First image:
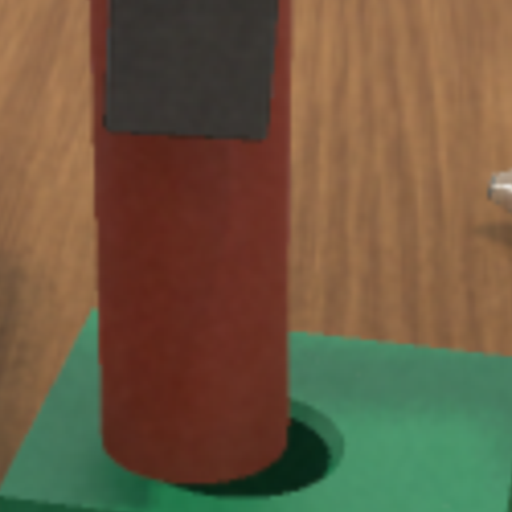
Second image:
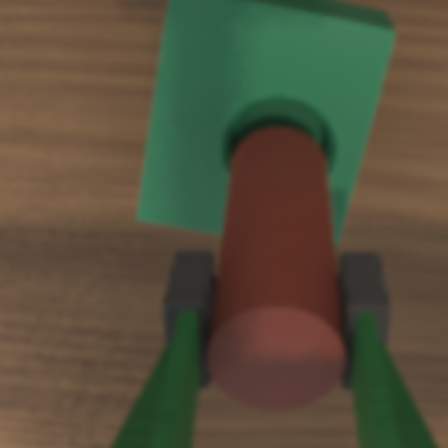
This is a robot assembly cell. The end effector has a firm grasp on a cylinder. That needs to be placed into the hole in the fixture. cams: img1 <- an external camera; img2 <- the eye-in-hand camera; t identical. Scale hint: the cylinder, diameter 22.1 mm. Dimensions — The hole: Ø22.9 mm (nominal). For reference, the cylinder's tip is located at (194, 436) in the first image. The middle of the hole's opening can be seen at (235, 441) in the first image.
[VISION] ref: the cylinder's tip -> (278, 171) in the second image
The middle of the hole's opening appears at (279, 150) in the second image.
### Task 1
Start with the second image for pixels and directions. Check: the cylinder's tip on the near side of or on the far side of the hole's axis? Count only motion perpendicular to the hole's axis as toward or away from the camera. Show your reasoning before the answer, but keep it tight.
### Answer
The second image: tip at (278, 171), hole at (279, 150)
The first image: tip at (194, 436), hole at (235, 441)
Let g be the gap along the axis, d the offset away from the second image's camera, and s the offset to the right in the second image
s ≈ 0.0 mm
In the second image it looks 4.7 mm out along the axis: 0.4 g + 0.91 d = 4.7
In the first image it looks 0.4 mm out along the axis: 0.87 g - 0.02 d - 0.5 s = 0.4
Solving: g = 0.6 mm, d = 4.9 mm
Answer: far side
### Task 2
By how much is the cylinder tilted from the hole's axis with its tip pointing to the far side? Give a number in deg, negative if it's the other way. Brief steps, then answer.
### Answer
Tip at (278, 171)
50 mm back along its center line: (276, 303)
If it were straight, that would be at (277, 294)
The difference has a component of 8.8 px to the far side
At about 4.73 px/mm, that's 8.8 / 4.73 = 1.9 mm
Its rear end leans asin(1.9 / 50) = 2° that way, so its tip points to the near side
Answer: -2
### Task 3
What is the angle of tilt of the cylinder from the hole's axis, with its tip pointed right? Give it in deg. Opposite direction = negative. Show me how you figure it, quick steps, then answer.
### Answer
Tip at (278, 171)
50 mm back along its center line: (276, 303)
If it were straight, that would be at (277, 294)
The difference has a component of 0.4 px left
At about 5.73 px/mm, that's 0.4 / 5.73 = 0.1 mm
Its rear end leans asin(0.1 / 50) = 0° that way
Answer: 0
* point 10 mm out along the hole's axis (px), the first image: (238, 367)
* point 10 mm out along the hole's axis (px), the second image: (278, 169)
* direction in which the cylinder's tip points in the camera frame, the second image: [0.00, -0.54, 0.84]
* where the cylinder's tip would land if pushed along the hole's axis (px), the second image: (278, 170)
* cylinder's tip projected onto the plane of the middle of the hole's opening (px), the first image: (194, 440)
